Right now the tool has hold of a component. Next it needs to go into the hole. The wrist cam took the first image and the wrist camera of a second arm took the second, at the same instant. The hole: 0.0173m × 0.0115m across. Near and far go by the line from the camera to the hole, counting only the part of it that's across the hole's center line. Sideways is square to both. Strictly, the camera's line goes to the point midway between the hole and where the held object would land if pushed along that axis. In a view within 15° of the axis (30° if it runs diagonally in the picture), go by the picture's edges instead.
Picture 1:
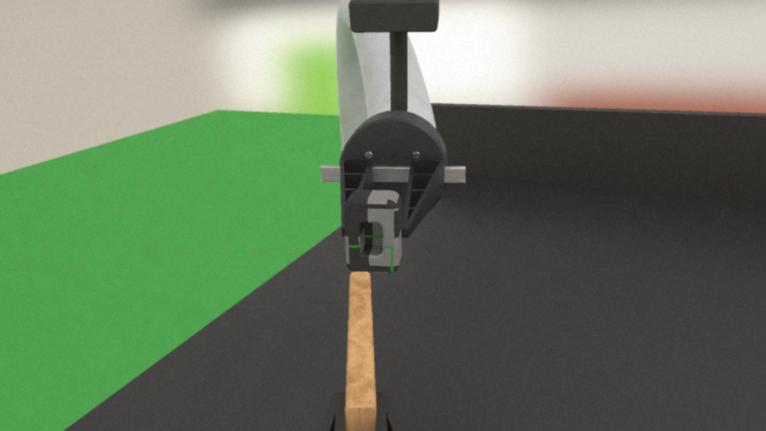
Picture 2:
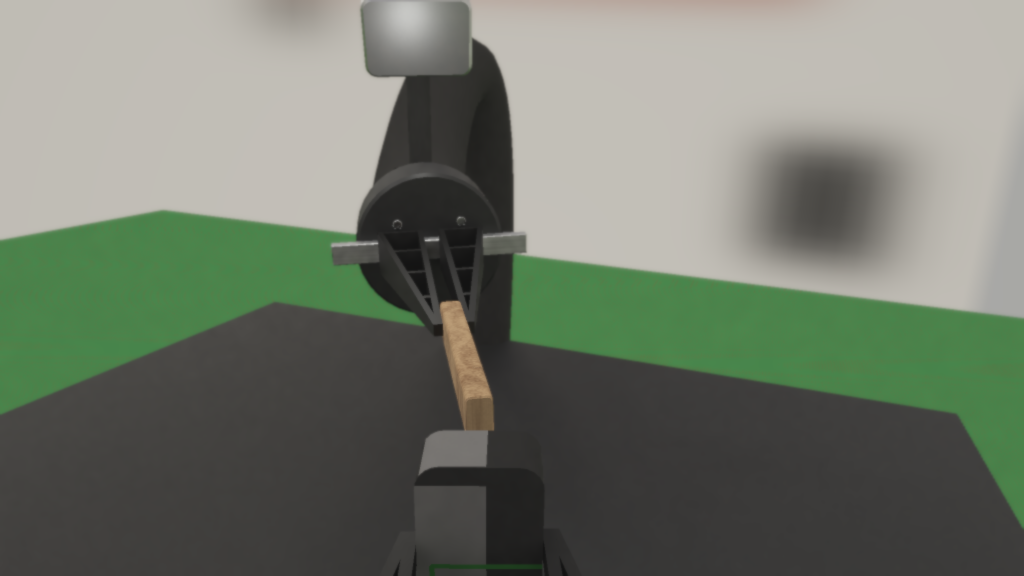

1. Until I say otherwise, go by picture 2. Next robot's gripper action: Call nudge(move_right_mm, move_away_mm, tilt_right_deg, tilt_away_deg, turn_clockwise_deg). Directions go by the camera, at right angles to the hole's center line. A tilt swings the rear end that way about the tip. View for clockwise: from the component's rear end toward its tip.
nudge(2.2, -3.0, 10, -1, -1)
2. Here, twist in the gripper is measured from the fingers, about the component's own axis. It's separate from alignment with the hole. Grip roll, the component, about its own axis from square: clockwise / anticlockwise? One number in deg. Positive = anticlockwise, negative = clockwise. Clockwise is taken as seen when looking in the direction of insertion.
0
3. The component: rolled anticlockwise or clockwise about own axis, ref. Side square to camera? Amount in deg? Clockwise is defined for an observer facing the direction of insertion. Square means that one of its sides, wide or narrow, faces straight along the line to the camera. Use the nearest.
12 degrees anticlockwise
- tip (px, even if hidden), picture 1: (360, 286)
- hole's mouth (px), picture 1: (370, 240)
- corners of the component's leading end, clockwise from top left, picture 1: (351, 272), (369, 272), (369, 300), (351, 300)
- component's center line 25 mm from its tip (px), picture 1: (360, 317)
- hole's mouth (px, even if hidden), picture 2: (482, 504)
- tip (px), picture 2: (479, 418)
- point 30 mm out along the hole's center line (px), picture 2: (486, 437)
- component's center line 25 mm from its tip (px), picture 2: (469, 381)
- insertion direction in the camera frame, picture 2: [0.01, 0.33, -0.94]
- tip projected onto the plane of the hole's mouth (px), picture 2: (472, 514)
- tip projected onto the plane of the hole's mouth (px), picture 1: (375, 245)
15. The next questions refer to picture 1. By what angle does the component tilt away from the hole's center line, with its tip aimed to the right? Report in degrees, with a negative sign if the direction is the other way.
-9
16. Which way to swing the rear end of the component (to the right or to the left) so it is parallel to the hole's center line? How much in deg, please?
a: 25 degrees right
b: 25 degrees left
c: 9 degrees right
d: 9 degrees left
d
